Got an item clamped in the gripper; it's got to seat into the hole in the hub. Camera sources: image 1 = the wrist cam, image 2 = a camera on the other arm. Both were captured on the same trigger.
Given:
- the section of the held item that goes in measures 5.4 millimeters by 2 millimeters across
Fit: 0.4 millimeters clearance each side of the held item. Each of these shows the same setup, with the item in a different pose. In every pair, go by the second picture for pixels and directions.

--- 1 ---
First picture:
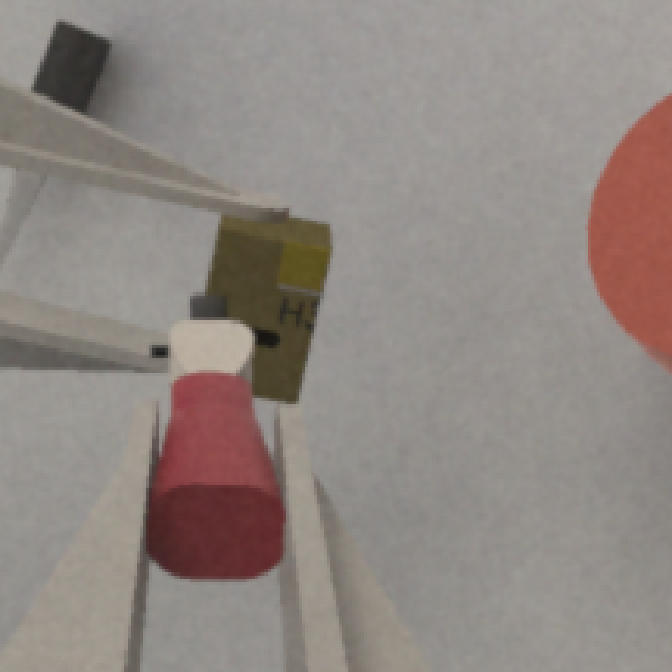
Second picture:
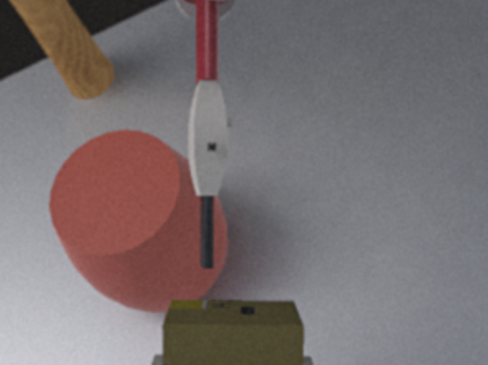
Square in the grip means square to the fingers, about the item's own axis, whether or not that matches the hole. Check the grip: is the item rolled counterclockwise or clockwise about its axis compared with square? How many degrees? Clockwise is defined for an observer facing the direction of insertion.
0°
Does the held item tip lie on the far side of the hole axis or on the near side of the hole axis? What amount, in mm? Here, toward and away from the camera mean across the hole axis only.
8.6 mm to the near side
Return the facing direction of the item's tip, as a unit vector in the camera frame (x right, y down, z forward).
[-0.01, 0.98, 0.17]
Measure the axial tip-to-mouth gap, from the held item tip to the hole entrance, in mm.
10.5

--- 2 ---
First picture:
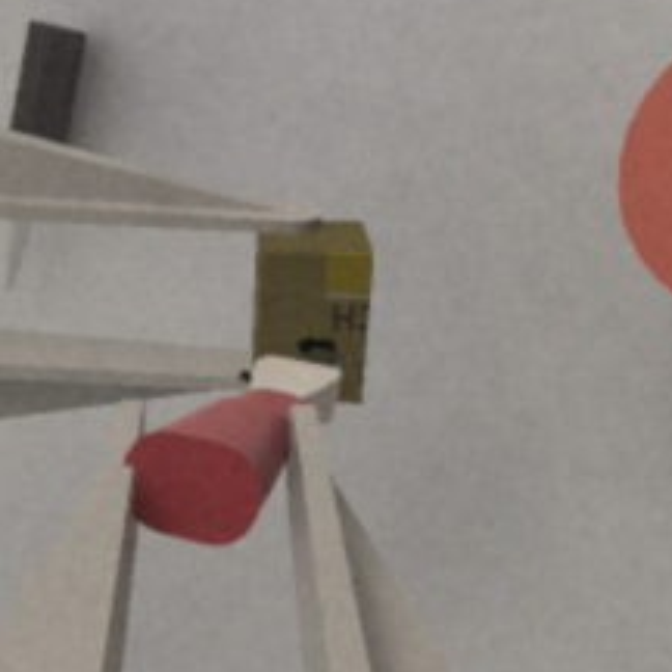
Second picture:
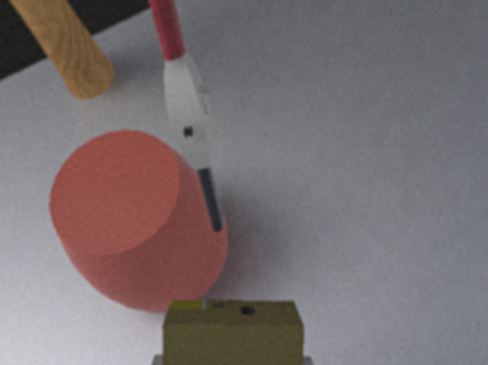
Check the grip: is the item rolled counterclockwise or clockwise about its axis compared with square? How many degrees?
7° clockwise
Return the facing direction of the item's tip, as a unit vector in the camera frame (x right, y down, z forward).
[0.22, 0.83, 0.52]
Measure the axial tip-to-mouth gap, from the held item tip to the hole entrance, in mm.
16.6
